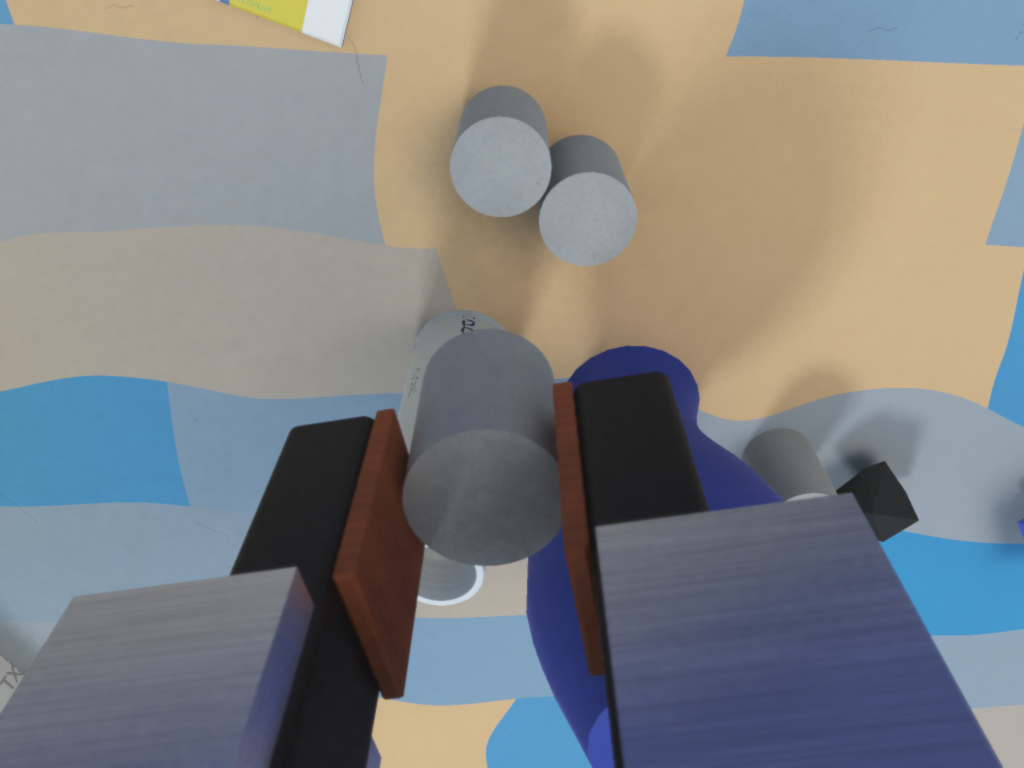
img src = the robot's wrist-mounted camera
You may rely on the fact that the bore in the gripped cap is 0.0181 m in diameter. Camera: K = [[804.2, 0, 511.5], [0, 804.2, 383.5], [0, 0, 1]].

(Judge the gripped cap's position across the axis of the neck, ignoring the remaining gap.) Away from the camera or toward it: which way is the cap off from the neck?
toward

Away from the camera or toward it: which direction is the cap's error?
Toward the camera.

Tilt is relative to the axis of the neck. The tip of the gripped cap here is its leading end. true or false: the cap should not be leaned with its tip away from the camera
true

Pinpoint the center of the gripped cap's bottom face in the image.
(488, 388)

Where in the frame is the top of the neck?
(439, 574)

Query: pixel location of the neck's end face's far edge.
(436, 606)

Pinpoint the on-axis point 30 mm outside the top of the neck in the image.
(423, 712)

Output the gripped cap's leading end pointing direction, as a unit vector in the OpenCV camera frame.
[-0.01, -0.47, 0.88]

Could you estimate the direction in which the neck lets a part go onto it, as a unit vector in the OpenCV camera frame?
[0.01, -0.53, 0.85]

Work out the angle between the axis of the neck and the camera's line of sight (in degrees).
45

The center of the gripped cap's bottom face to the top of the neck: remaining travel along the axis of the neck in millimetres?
3 mm

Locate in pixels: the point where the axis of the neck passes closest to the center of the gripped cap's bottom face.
(437, 585)

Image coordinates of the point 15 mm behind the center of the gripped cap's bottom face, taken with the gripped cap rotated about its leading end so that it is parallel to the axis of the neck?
(485, 444)

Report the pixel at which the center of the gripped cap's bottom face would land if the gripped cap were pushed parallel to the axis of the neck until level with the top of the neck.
(489, 379)
